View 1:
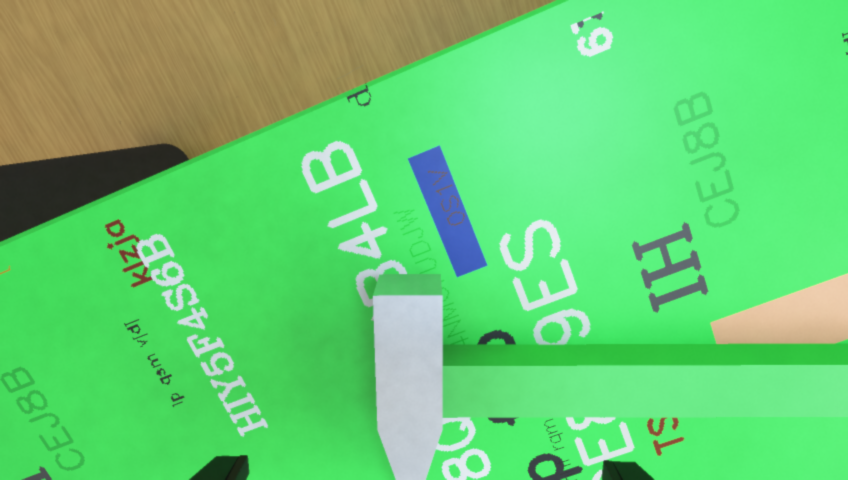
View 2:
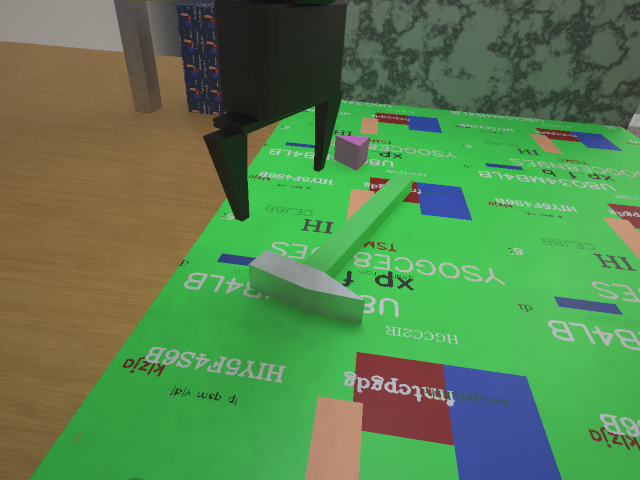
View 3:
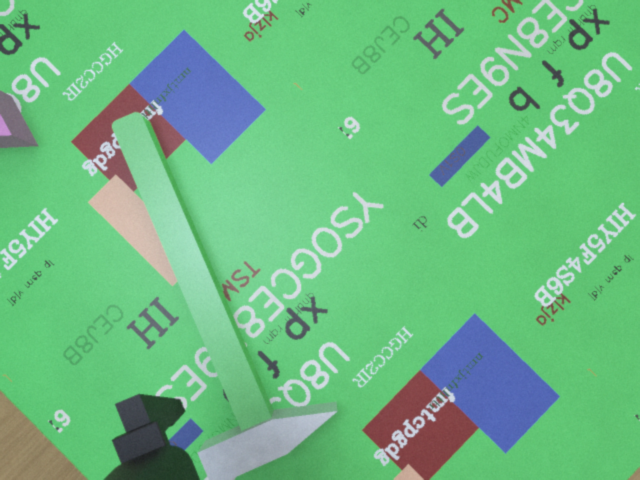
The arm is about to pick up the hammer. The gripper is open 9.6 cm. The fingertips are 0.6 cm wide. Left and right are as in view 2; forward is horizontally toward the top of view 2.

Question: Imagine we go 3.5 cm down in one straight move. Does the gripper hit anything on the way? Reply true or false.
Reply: false
